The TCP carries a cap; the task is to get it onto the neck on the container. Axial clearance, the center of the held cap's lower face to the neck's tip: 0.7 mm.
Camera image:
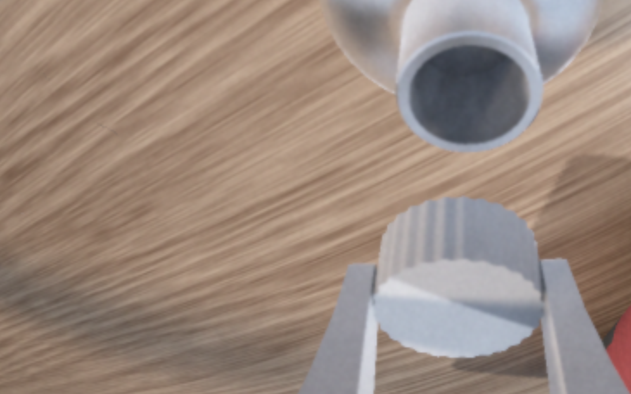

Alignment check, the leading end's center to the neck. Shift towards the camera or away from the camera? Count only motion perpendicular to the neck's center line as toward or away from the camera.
towards

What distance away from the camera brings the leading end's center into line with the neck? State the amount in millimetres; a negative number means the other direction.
-31.1

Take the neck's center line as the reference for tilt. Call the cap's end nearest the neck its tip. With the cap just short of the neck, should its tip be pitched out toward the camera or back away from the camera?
Out toward the camera

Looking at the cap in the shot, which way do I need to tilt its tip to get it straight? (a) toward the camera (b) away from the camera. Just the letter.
a

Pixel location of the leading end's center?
[458, 252]

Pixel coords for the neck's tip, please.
[469, 97]

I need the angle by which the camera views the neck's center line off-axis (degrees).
35°

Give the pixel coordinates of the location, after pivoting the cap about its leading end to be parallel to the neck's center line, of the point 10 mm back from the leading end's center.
[460, 299]

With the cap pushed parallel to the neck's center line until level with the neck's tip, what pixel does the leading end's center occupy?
[458, 249]
